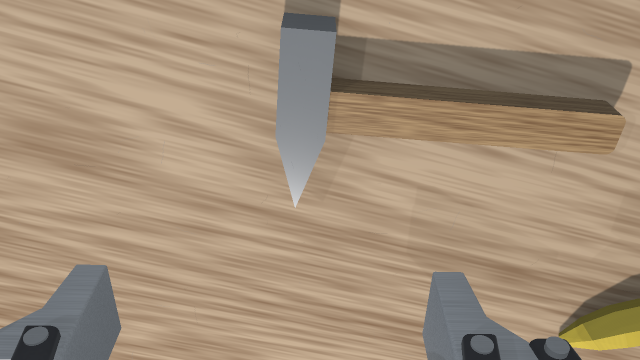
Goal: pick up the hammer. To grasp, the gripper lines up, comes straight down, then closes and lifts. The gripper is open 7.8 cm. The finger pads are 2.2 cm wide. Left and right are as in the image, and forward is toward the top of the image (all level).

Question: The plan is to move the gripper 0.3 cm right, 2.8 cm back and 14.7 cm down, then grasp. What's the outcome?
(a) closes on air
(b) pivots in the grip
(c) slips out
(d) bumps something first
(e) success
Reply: d

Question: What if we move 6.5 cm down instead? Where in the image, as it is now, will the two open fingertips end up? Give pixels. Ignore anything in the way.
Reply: (173, 167) and (397, 172)

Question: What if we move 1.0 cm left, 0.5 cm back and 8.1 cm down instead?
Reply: (160, 157) and (366, 161)
